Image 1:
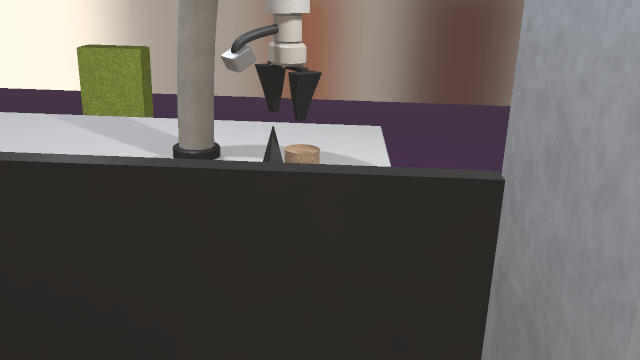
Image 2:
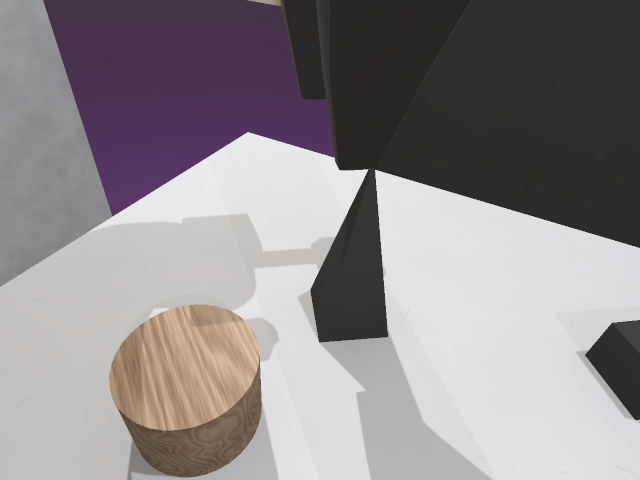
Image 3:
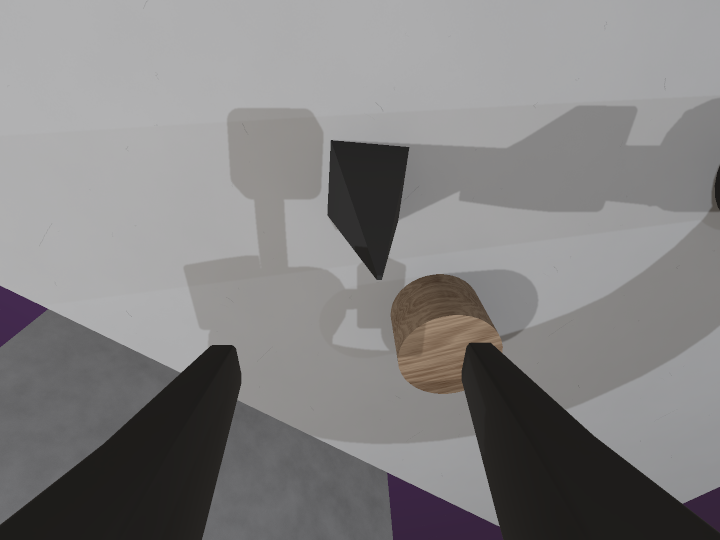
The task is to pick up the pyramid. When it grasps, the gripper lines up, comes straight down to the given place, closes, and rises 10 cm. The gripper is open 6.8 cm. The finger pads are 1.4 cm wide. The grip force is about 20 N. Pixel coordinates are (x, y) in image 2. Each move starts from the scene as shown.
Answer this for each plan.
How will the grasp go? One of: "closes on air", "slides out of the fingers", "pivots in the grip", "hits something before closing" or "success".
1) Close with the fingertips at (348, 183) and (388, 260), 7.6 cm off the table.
success
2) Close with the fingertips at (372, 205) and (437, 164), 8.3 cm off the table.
hits something before closing
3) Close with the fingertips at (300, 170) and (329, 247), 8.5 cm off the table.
closes on air
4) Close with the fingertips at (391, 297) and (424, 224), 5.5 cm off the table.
closes on air
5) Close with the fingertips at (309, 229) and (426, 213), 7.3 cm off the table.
success
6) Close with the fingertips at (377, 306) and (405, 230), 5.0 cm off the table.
slides out of the fingers
